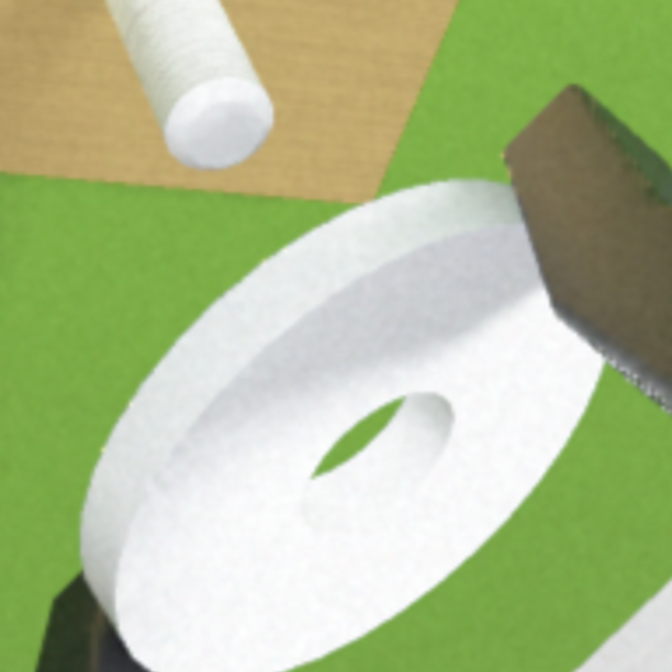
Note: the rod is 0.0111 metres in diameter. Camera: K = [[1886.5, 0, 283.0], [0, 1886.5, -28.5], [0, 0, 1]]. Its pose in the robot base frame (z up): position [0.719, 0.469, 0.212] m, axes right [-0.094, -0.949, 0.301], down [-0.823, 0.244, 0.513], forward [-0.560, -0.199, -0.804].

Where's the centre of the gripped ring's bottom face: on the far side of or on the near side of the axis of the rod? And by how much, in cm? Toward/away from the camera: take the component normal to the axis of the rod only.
near side, 0.4 cm
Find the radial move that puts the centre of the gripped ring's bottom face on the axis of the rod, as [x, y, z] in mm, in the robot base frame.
[-3.2, -2.1, 0.0]
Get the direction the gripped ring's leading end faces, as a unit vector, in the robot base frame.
[0.13, 0.26, -0.96]
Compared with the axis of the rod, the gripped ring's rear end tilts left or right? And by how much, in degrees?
right, 12.9°
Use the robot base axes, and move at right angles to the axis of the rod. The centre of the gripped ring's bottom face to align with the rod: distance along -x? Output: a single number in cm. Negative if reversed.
+0.3
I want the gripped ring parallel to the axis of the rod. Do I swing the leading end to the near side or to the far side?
far side
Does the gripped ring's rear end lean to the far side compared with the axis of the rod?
yes
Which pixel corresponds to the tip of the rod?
(223, 134)
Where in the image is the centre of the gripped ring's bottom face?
(338, 413)
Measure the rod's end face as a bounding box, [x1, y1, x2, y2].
[184, 100, 262, 167]
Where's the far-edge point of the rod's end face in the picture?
(237, 162)
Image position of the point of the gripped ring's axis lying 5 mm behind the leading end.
(374, 457)
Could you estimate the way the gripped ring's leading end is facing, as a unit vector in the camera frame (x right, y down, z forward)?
[-0.54, -0.53, 0.65]
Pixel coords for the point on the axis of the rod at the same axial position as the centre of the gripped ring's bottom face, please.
(365, 433)
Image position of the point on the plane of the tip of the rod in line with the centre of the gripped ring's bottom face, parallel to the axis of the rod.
(199, 114)
